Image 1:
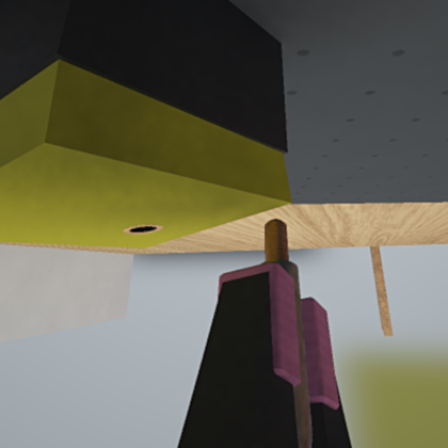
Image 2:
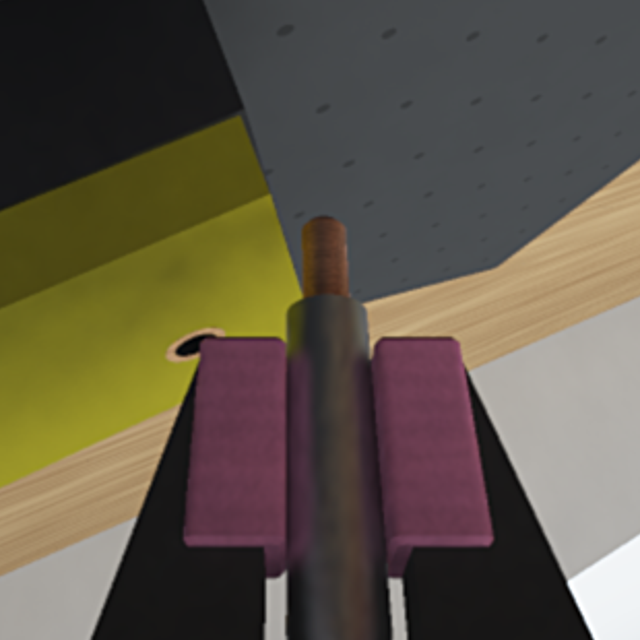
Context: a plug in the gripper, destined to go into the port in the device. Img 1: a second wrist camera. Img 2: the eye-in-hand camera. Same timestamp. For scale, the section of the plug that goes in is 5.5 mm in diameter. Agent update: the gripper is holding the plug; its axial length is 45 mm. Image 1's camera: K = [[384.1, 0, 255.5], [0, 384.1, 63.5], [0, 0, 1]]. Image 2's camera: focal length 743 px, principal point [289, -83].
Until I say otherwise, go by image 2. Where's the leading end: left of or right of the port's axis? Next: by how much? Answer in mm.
21.0 mm right

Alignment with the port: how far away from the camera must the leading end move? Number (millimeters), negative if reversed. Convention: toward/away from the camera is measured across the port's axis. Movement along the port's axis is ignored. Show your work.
Image 2: leading end at [323, 224], port at [195, 344]
Image 1: leading end at [275, 223], port at [143, 229]
Let g be the gap along the axis, d the offset away from image 2's camera, and s the offset to the right in image 2
s ≈ 21.0 mm
In image 2 it looks -7.4 mm out along the axis: 0.93 g + 0.37 d - 0.03 s = -7.4
In image 1 it looks 31.2 mm across the axis (right is positive): -0.68 d + 0.73 s = 31.2
Solving: g = 2.0 mm, d = -23.3 mm
Final answer: 23.3

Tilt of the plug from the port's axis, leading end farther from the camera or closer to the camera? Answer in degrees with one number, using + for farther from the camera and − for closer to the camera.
4

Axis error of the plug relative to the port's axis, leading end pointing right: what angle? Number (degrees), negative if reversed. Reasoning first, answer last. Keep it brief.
Leading end at [323, 224]
30 mm back along its center line: [334, 521]
If it were straight, that would be at [441, 499]
The difference has a component of 109.2 px left
At about 10.6 px/mm, that's 109.2 / 10.6 = 10.3 mm
Its back end leans asin(10.3 / 30) = 20° that way, so its leading end points right
Final answer: 20
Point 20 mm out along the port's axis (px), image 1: [141, 333]
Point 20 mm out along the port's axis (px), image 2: [237, 507]
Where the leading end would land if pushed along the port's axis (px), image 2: [317, 210]
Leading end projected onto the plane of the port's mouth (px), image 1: [274, 214]

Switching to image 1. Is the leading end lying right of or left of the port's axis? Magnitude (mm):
31.2 mm right

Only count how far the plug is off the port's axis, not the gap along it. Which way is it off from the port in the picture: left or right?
Right

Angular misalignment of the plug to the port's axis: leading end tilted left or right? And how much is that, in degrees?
9 degrees right

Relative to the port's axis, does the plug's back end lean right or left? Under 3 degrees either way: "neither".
Left
